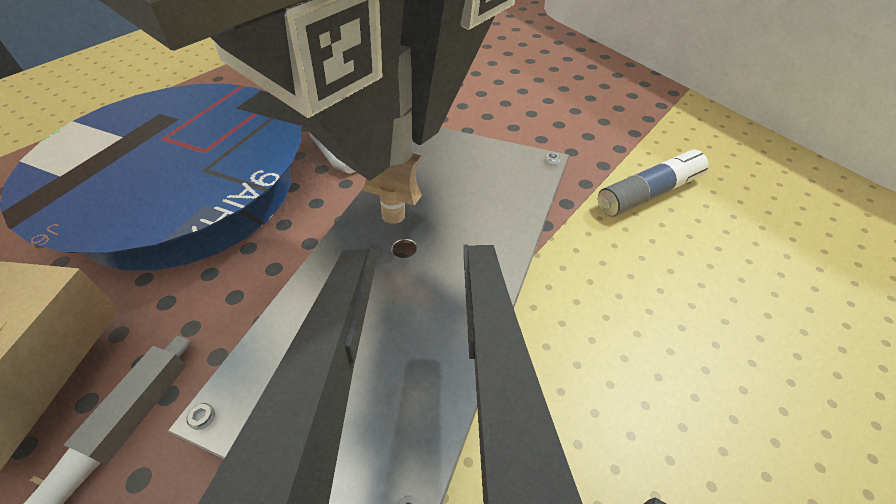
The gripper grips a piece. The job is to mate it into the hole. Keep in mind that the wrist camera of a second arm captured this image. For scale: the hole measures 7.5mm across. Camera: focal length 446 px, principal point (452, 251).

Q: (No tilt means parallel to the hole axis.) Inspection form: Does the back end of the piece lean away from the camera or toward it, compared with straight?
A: The back end leans 3° away from the camera.

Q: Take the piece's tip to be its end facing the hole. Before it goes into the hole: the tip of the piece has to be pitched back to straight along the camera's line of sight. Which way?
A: Away from the lens

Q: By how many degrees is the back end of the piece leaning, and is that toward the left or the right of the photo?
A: 4°, toward the right.

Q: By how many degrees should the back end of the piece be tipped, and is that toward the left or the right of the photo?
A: 4°, toward the left.

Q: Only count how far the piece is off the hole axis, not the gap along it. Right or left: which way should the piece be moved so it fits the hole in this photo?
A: right

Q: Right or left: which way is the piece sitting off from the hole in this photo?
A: left

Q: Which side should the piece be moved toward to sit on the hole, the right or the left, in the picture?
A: right

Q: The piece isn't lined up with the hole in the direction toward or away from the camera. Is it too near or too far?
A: Too far

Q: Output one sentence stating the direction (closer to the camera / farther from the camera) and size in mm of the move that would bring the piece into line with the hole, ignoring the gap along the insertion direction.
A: Move it 3.7 mm closer to the camera.
